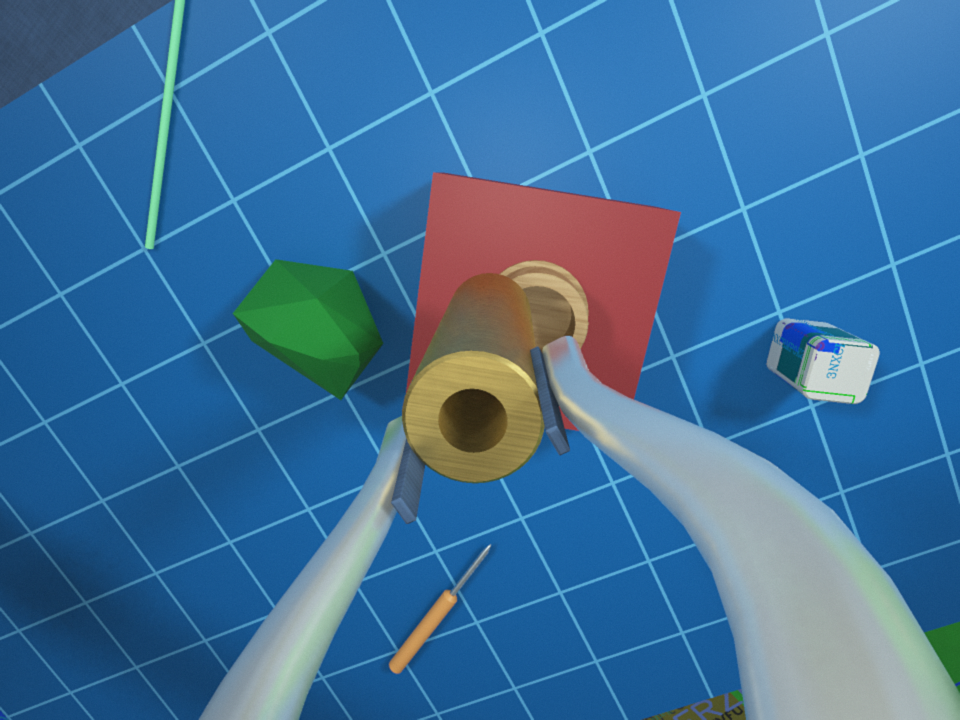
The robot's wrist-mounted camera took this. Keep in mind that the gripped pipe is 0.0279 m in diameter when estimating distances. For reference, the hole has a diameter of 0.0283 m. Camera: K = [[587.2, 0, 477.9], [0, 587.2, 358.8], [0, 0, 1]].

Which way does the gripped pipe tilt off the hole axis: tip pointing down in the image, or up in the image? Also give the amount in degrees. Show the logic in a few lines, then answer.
Tip at (489, 313)
50 mm back along its center line: (483, 356)
If it were straight, that would be at (483, 356)
The difference has a component of 0.0 px down in the image
At about 3.66 px/mm, that's 0.0 / 3.66 = 0.0 mm
Its back end leans asin(0.0 / 50) = 0° that way
So: 0°
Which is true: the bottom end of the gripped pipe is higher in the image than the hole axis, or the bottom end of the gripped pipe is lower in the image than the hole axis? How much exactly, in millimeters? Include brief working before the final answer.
Tip at (489, 313), hole at (536, 324)
Gap along the axis ≈ 11.7 mm
Pushed straight in, it lands at (490, 306)
Its miss has a component of 17.8 px up in the image
Scale that way ≈ 2.7 px/mm
Offset = 17.8 / 2.7 = 6.6 mm
So: 6.6 mm higher
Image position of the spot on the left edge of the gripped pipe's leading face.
(449, 313)
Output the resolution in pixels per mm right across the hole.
2.8
